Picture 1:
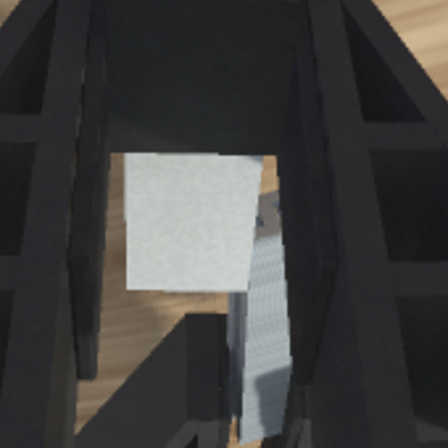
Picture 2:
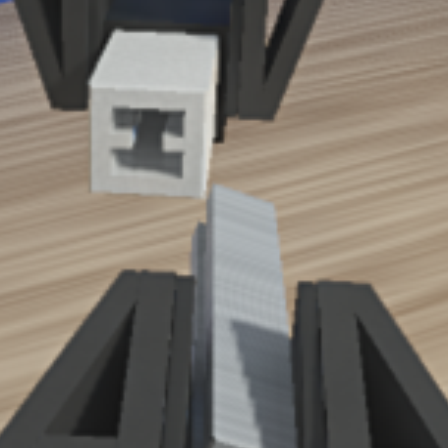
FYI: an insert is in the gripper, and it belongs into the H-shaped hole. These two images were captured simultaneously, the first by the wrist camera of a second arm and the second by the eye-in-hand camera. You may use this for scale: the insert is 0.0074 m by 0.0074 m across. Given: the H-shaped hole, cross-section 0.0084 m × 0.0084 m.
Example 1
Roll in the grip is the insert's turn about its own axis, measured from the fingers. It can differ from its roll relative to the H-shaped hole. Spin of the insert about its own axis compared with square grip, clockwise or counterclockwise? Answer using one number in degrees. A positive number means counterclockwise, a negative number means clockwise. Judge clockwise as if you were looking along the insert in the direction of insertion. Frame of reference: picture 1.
-17

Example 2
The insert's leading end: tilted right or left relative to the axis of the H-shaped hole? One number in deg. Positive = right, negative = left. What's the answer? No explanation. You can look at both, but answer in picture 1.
-3

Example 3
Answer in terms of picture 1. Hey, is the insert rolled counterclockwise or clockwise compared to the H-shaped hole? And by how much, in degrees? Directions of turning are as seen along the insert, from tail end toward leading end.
18° clockwise

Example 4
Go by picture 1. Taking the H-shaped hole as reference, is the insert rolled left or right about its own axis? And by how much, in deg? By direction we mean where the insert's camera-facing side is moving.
18° right

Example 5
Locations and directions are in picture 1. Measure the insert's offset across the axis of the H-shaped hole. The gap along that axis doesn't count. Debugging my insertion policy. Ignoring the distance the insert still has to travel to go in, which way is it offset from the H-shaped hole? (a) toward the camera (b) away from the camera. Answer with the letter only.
b

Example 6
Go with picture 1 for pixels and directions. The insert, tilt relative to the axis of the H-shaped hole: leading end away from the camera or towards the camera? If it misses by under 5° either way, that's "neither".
neither

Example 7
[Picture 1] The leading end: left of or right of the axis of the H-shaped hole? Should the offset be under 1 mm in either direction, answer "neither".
right

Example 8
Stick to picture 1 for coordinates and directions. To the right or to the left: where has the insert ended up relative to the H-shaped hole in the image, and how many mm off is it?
To the right, 9.5 mm

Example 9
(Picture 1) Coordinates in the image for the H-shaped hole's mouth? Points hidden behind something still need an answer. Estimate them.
[186, 247]

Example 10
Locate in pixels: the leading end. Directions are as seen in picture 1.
[268, 214]

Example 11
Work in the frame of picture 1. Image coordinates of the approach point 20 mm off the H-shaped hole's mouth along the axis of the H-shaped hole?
[181, 342]

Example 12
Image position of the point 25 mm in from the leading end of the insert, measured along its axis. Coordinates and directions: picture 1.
[260, 328]

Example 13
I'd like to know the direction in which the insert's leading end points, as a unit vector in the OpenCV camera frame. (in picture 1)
[-0.02, -0.79, -0.61]

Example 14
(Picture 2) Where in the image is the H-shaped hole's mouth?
[147, 143]

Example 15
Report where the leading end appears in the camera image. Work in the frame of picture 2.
[232, 220]

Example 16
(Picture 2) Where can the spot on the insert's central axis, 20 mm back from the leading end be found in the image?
[235, 300]

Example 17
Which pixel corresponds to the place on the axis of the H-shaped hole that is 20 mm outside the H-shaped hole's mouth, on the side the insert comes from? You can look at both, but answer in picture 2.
[128, 210]

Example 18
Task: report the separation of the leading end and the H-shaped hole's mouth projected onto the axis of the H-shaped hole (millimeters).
2.8

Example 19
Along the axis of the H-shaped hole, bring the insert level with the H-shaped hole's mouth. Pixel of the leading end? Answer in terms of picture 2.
[233, 210]

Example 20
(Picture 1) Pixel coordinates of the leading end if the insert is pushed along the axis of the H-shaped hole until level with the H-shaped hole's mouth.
[270, 199]

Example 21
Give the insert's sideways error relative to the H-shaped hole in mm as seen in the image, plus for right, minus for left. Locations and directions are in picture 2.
+11.2 mm
